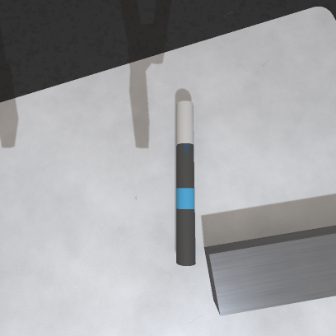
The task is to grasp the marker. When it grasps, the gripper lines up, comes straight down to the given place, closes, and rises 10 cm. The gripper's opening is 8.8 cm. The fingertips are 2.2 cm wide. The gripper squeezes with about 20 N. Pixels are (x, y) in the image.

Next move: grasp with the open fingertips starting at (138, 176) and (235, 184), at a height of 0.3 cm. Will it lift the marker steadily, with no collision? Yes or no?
Yes
